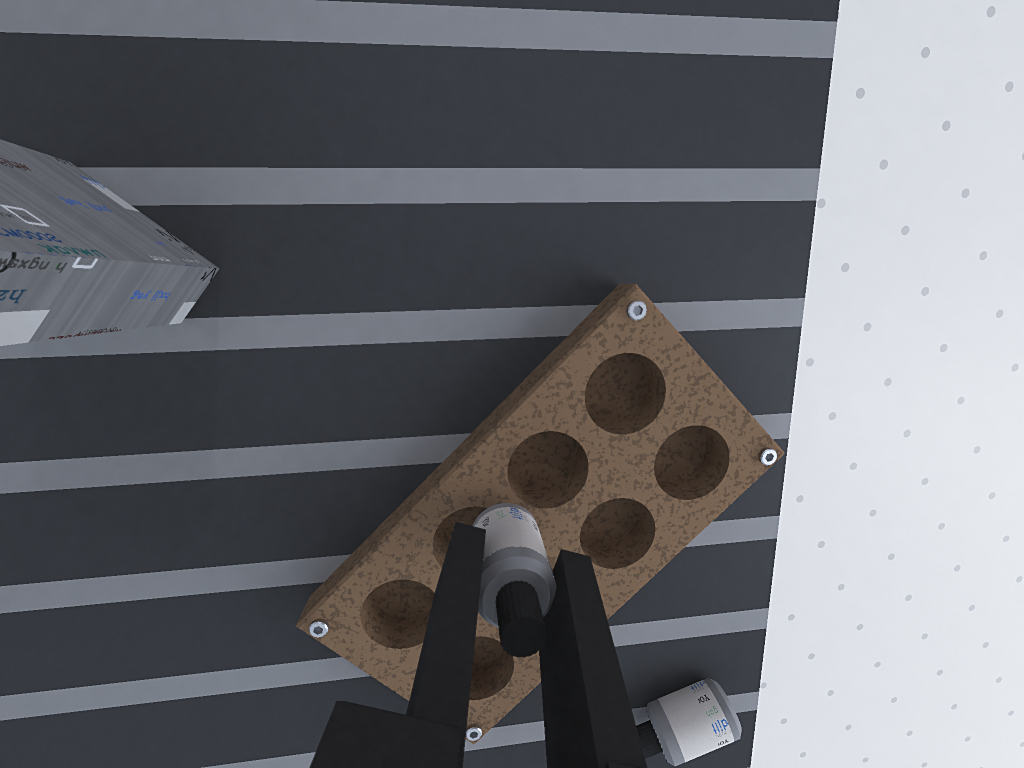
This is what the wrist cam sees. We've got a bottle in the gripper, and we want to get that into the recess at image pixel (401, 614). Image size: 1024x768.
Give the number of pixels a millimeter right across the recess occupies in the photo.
3.1
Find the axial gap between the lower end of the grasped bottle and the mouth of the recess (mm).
4.3 mm
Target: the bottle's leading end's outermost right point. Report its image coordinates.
(530, 529)
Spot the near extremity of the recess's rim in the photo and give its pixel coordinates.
(401, 579)
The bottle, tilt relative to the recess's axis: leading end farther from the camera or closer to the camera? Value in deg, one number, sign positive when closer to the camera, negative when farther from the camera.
0
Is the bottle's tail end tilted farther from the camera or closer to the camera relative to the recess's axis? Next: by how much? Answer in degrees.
0 degrees
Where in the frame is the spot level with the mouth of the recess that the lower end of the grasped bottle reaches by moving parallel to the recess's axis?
(502, 523)
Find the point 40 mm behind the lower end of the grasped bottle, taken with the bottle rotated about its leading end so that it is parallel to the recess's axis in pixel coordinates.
(521, 627)
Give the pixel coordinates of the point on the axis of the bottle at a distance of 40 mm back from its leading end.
(521, 627)
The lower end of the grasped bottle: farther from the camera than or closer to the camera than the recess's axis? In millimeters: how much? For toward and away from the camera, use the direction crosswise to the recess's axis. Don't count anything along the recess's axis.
closer, 32.5 mm
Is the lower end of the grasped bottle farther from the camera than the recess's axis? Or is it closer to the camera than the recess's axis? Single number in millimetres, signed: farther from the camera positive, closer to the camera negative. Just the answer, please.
-32.5
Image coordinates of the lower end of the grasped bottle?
(503, 530)
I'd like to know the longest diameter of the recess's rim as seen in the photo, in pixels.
82 px
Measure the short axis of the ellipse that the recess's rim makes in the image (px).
68 px
